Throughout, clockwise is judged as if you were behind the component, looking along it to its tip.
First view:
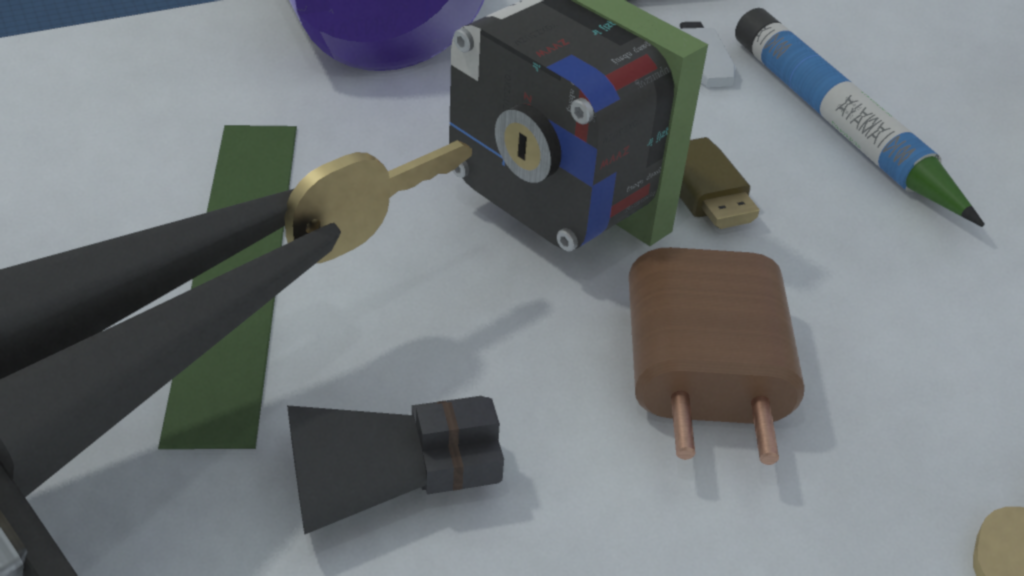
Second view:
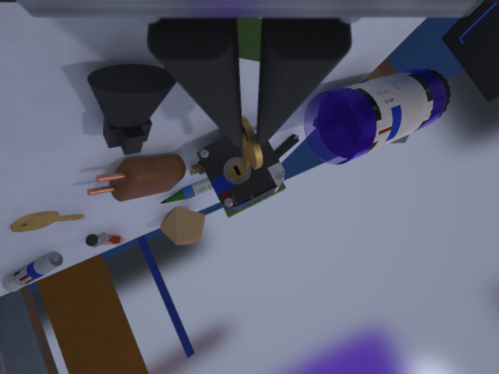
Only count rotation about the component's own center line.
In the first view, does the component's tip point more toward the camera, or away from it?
away
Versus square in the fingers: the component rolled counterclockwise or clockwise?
counterclockwise
